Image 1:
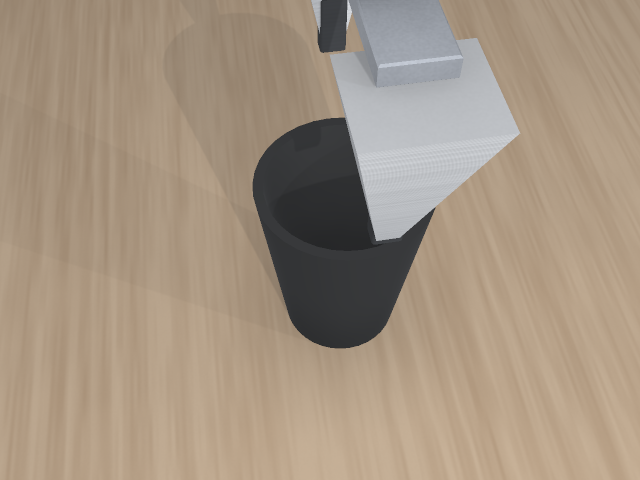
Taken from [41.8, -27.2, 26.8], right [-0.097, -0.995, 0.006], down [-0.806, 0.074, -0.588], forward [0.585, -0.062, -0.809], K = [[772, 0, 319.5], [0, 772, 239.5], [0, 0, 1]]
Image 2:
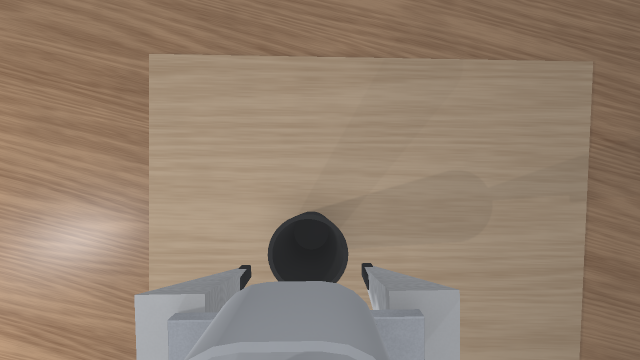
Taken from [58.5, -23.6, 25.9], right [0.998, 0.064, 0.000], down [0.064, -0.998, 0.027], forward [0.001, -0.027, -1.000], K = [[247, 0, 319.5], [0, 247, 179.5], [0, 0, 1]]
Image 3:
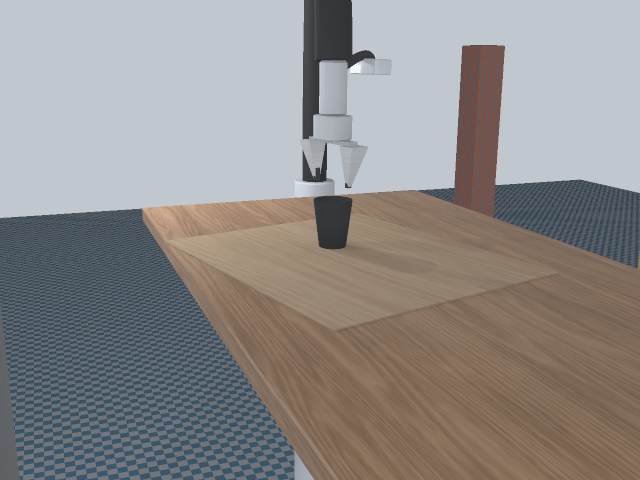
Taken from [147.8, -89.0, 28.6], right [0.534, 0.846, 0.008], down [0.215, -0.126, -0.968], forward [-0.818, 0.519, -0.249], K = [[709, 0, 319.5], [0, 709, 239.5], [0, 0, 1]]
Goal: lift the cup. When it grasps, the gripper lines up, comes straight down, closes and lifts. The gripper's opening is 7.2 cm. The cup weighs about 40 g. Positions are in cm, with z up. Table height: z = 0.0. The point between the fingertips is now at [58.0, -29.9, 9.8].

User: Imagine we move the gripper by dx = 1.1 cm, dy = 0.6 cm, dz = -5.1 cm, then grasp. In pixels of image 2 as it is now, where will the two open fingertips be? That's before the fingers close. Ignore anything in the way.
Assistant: [280, 241] and [364, 240]

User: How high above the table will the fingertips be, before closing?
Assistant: 4.7 cm

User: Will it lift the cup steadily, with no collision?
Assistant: No

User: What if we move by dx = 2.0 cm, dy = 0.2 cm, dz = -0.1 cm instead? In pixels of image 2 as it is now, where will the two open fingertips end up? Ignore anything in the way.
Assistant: [281, 269] and [390, 267]

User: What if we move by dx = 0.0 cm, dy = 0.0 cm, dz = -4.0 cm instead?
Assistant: [264, 251] and [353, 250]

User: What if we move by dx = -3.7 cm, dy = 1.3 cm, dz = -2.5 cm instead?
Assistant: [212, 237] and [308, 236]

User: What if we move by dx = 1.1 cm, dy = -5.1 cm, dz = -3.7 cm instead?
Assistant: [273, 316] and [362, 314]

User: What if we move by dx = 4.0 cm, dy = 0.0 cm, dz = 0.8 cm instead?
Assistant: [312, 280] and [427, 278]

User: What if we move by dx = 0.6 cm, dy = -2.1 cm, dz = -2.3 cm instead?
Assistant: [266, 287] and [361, 285]

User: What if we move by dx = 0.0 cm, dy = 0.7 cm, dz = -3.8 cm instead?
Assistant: [264, 243] and [354, 242]

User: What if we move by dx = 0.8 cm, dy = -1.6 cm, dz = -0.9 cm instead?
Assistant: [265, 289] and [369, 288]
